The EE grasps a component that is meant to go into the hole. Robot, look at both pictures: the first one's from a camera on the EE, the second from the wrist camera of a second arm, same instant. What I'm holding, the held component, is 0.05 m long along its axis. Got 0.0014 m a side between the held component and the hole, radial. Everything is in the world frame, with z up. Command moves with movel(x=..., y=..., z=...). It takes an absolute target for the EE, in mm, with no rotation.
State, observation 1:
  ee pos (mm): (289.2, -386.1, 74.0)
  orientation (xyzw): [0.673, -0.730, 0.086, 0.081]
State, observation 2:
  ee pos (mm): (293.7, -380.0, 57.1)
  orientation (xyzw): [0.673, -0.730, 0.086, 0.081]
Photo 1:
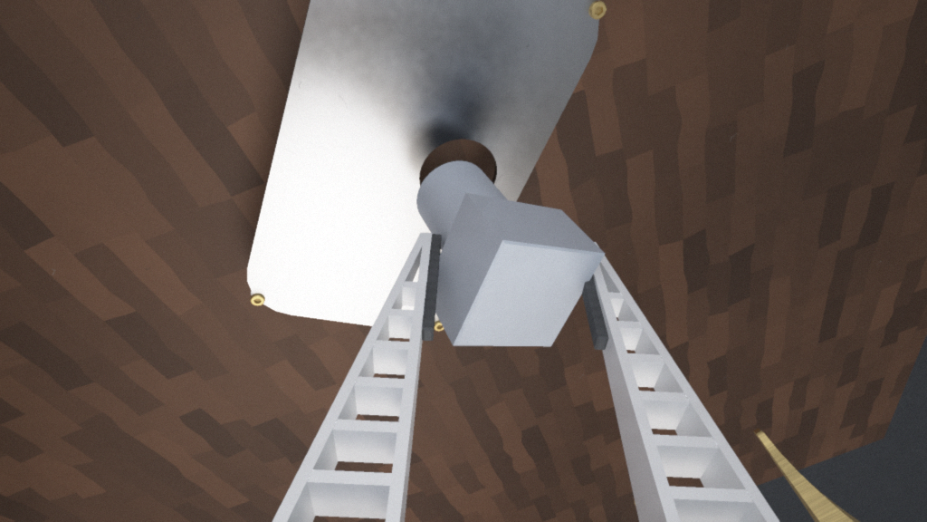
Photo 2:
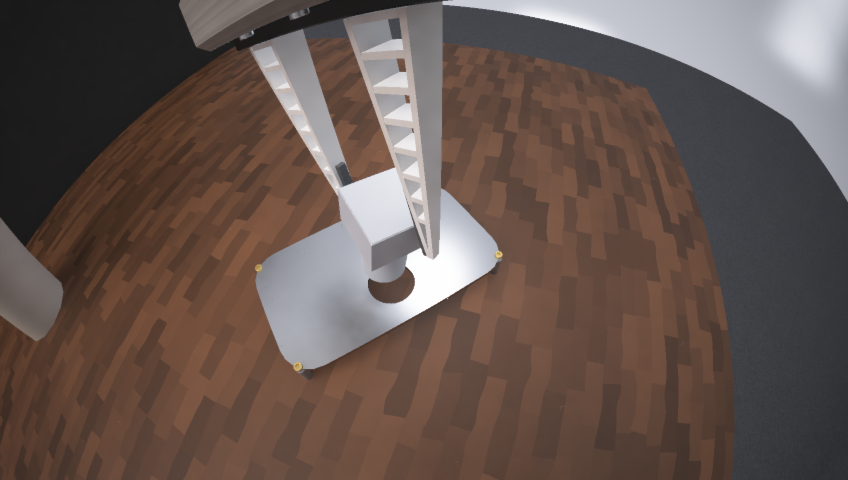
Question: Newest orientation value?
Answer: [0.673, -0.730, 0.086, 0.081]
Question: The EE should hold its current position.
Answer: movel(x=293.7, y=-380.0, z=57.1)
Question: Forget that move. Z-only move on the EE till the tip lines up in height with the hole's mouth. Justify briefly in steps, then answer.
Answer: Now at (293.7, -380.0, 57.1)
Move by (0.0, 0.0, -13.7)
x: 293.7 + 0.0 = 293.7
y: -380.0 + 0.0 = -380.0
z: 57.1 - 13.7 = 43.4
Final answer: movel(x=293.7, y=-380.0, z=43.4)
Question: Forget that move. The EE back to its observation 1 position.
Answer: movel(x=289.2, y=-386.1, z=74.0)
